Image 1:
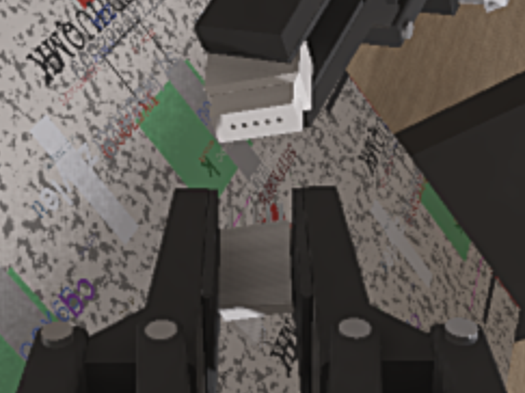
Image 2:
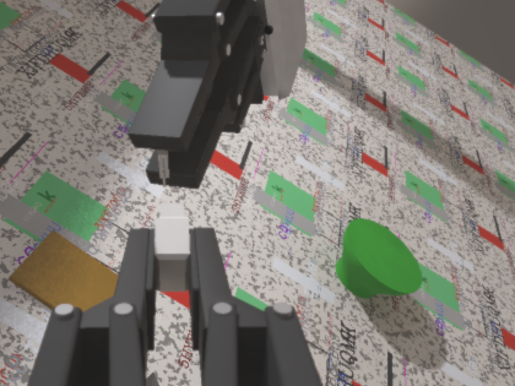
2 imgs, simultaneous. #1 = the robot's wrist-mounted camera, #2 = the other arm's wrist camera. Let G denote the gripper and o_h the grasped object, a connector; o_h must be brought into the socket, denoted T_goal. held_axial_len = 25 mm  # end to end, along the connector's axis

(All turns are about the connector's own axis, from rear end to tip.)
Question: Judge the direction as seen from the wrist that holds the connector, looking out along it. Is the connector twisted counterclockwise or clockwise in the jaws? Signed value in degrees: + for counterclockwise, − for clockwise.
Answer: 12
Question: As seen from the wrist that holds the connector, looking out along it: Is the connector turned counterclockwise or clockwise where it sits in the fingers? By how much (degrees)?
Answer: 12° counterclockwise
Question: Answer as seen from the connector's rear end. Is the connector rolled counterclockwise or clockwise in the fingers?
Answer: counterclockwise
